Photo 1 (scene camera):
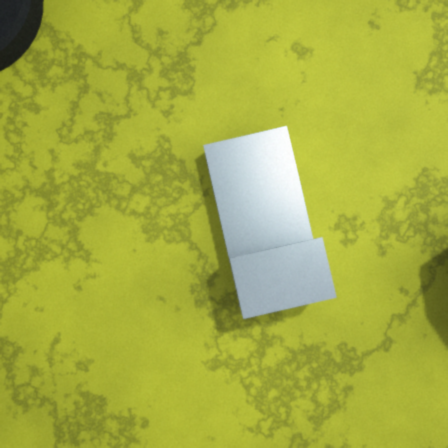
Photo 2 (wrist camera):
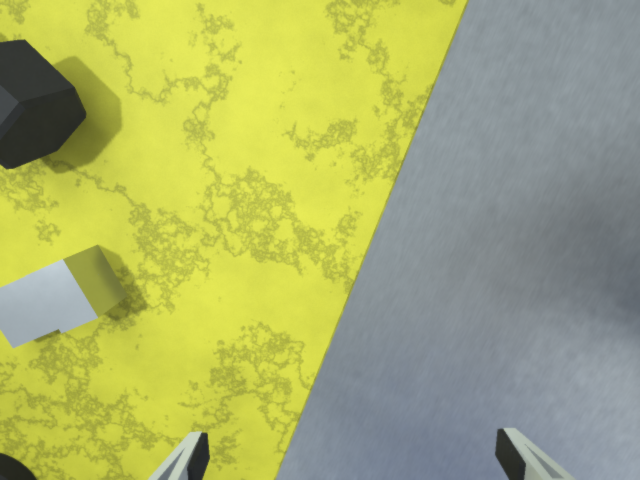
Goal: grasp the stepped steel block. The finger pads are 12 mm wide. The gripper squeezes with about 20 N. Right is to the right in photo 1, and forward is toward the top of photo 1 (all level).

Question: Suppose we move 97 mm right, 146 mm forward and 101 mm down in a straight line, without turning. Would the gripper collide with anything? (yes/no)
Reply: no
